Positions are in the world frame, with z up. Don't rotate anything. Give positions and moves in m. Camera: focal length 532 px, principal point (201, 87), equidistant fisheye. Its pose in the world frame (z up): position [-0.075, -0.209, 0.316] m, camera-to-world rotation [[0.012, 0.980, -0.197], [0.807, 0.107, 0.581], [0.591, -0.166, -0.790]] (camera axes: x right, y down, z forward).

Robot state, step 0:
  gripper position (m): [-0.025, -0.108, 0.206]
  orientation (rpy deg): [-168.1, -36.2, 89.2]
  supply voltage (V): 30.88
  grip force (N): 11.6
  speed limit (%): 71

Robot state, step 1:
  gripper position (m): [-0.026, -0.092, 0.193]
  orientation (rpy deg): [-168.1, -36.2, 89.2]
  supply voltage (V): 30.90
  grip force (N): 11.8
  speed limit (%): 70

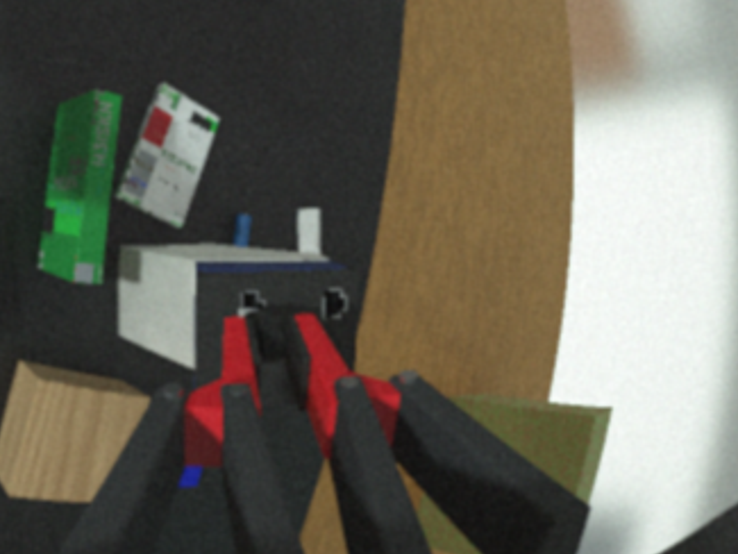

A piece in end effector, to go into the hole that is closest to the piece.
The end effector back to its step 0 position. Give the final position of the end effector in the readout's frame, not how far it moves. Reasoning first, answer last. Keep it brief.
Now at [-0.026, -0.092, 0.193]
Move by [0.001, -0.016, 0.013]
x: -0.026 + 0.001 = -0.025
y: -0.092 - 0.016 = -0.108
z: 0.193 + 0.013 = 0.206
=> [-0.025, -0.108, 0.206]
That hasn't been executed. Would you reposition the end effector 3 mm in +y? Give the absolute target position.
[-0.026, -0.089, 0.193]
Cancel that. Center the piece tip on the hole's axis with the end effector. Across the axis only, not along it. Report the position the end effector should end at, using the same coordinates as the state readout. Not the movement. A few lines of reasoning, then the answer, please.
Now at [-0.026, -0.092, 0.193]
Move by [-0.002, 0.003, 0.002]
x: -0.026 - 0.002 = -0.028
y: -0.092 + 0.003 = -0.089
z: 0.193 + 0.002 = 0.195
=> [-0.028, -0.089, 0.195]
